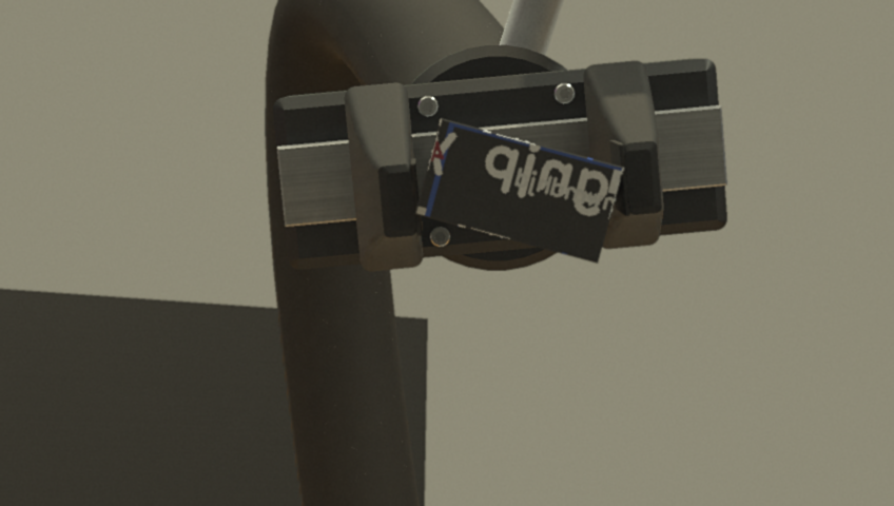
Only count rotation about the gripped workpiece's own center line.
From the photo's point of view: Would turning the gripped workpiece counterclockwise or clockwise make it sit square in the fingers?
Counterclockwise
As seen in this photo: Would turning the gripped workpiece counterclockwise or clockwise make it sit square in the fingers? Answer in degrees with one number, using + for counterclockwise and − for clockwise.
20
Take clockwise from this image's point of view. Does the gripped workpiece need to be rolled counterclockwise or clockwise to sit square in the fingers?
Counterclockwise
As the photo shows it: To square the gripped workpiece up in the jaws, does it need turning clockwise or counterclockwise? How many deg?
Counterclockwise, 20°
